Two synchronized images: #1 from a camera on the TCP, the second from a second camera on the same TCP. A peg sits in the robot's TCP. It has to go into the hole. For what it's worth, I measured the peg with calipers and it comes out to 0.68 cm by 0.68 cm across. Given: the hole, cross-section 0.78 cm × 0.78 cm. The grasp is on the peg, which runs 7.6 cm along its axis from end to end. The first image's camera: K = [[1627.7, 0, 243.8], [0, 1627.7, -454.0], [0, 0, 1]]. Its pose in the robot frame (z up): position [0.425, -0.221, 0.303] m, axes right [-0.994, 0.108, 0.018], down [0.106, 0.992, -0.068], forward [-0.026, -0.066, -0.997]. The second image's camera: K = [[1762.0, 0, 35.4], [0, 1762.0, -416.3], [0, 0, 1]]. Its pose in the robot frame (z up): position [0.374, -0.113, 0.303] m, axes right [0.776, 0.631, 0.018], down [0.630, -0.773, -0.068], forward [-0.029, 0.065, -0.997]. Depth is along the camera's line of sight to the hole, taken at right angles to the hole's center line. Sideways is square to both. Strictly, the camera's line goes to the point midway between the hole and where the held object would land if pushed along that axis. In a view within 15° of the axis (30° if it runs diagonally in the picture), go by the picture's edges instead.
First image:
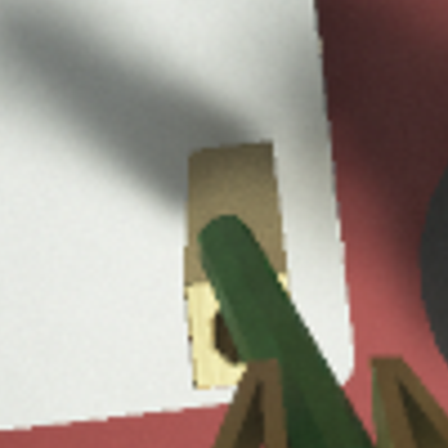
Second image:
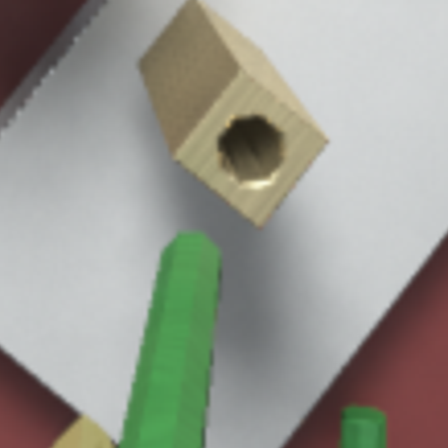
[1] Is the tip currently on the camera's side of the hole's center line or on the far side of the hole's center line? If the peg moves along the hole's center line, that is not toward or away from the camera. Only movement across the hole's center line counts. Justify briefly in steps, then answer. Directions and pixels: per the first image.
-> The first image: tip at [225, 244], hole at [241, 331]
The second image: tip at [191, 262], hole at [251, 150]
Let g be the gap along the axis, d the offset away from the first image's camera, and s the offset to the right in the first image
s ≈ -1.7 mm
In the first image it looks -9.9 mm out along the axis: 0.37 g + 0.93 d + 0.01 s = -9.9
In the second image it looks 7.3 mm out along the axis: 0.27 g - 0.29 d - 0.92 s = 7.3
Solving: g = 6.9 mm, d = -13.4 mm
Answer: Camera's side
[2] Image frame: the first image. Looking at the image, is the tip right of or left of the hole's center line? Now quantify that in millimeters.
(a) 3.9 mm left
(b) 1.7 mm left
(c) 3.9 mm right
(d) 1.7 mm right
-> b
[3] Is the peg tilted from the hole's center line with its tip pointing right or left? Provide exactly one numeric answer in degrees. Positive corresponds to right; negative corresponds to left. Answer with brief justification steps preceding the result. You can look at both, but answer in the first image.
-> Tip at [225, 244]
50 mm back along its center line: [293, 382]
If it were straight, that would be at [228, 435]
The difference has a component of 66.7 px right
At about 10.65 px/mm, that's 66.7 / 10.65 = 6.3 mm
Its rear end leans asin(6.3 / 50) = 7° that way, so its tip points left
Answer: -7
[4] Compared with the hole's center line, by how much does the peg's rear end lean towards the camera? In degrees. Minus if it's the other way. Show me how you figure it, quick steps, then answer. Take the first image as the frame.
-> Tip at [225, 244]
50 mm back along its center line: [293, 382]
If it were straight, that would be at [228, 435]
The difference has a component of 48.0 px towards the camera
At about 11.0 px/mm, that's 48.0 / 11.0 = 4.4 mm
Its rear end leans asin(4.4 / 50) = 5° that way, so its tip points away from the camera
Answer: 5
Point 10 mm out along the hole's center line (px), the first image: [242, 365]
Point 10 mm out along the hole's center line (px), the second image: [263, 172]
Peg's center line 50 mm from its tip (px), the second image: [165, 427]
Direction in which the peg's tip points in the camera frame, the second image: [0.13, 0.09, 0.99]
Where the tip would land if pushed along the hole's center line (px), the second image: [185, 243]
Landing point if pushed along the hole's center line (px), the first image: [224, 224]
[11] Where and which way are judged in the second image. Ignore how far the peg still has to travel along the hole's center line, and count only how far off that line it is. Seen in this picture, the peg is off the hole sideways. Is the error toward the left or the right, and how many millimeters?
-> Toward the left, 11.7 mm
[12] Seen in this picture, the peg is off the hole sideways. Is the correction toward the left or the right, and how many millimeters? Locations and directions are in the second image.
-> Toward the right, 11.7 mm
